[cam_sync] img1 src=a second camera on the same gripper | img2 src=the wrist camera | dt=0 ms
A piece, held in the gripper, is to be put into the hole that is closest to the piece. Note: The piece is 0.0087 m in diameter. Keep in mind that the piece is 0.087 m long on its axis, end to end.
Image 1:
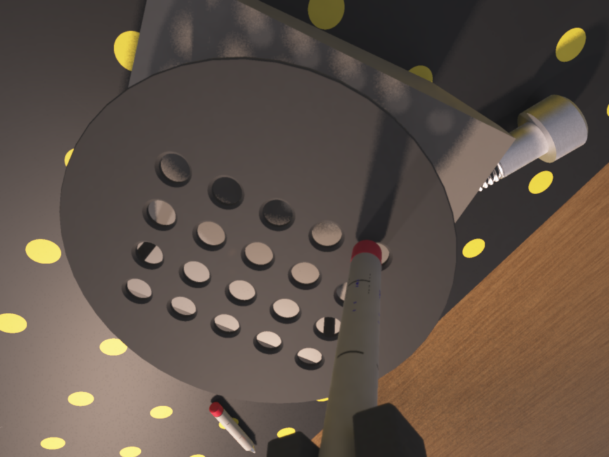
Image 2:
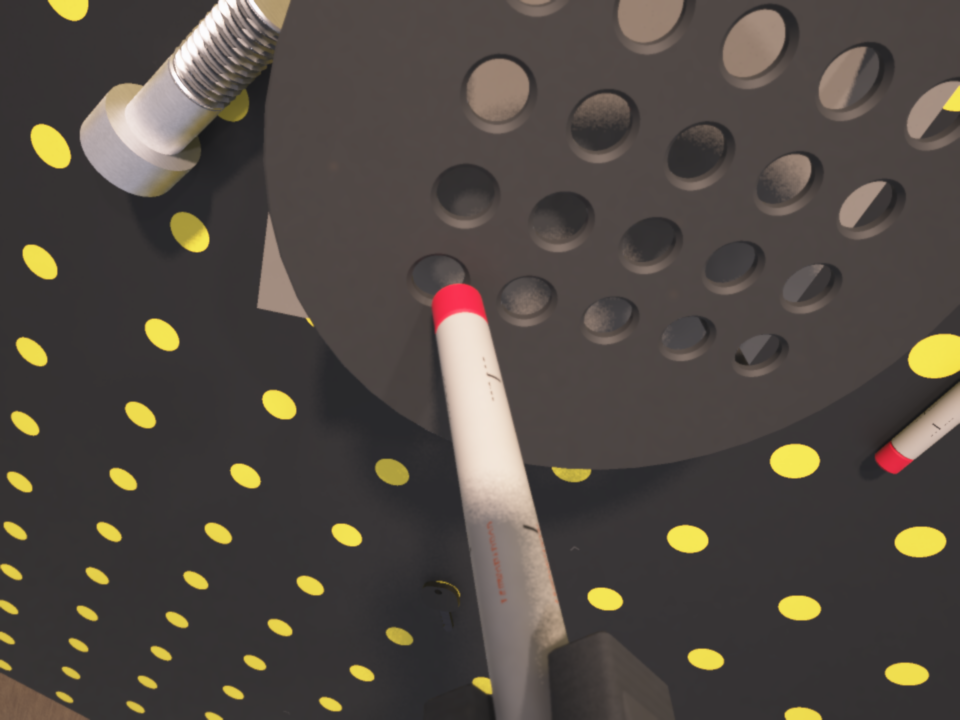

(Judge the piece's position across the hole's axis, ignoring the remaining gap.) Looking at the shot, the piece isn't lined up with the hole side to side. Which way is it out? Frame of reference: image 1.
Left
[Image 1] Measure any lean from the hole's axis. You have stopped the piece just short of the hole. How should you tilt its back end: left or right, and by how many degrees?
Right, 5°
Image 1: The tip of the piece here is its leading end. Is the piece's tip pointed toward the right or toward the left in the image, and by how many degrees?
Toward the right, 5°
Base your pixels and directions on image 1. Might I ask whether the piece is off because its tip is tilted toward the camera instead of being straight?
No
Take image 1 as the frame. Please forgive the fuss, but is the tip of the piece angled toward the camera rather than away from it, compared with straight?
No
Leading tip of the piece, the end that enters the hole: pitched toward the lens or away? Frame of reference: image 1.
Away
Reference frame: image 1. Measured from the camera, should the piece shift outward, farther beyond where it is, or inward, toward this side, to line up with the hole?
Outward
